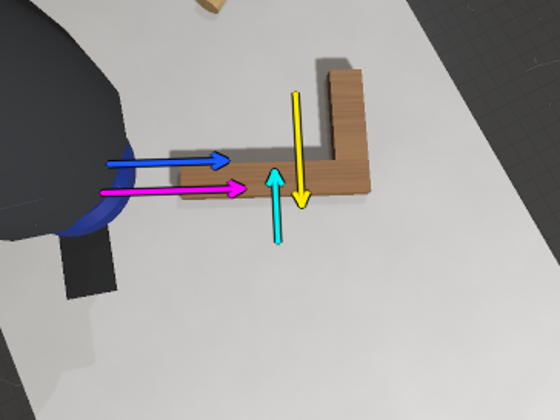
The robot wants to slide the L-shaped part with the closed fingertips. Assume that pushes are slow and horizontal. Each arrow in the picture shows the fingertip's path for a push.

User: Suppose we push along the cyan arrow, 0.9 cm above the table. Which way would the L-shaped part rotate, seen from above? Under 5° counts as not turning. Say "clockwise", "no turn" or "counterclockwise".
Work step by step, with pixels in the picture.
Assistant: The push goes from (278, 241) to (274, 171).
In the picture, it goes mostly up.
The center of mass is at (299, 158).
The push's line passes left of the center of mass.
Pushing up, left of the center of mass, turns it clockwise.
Answer: clockwise
